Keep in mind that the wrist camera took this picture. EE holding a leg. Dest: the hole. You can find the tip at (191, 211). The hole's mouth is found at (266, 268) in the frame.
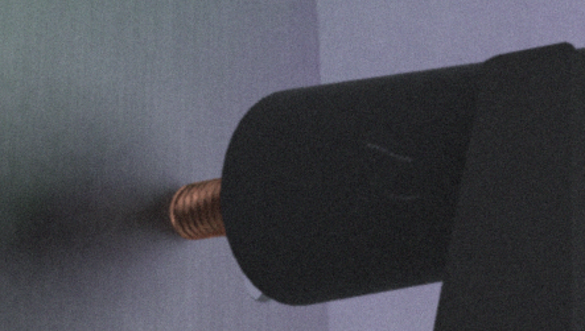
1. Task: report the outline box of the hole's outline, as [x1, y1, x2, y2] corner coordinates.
[244, 237, 286, 301]
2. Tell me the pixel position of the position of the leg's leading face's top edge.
(190, 183)
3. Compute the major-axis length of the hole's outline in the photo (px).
64 px
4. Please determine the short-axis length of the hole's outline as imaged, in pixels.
42 px
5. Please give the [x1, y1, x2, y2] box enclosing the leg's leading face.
[168, 184, 213, 239]
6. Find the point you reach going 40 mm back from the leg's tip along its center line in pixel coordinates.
(432, 173)
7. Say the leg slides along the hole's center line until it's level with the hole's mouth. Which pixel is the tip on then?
(189, 211)
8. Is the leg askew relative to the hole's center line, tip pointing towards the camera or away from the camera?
away
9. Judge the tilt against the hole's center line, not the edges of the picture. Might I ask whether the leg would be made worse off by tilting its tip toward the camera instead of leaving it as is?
No
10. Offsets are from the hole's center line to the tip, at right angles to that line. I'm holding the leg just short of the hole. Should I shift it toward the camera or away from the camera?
I should shift it away from the camera.
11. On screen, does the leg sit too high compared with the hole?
Yes
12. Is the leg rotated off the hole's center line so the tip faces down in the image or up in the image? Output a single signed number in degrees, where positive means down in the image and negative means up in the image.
1
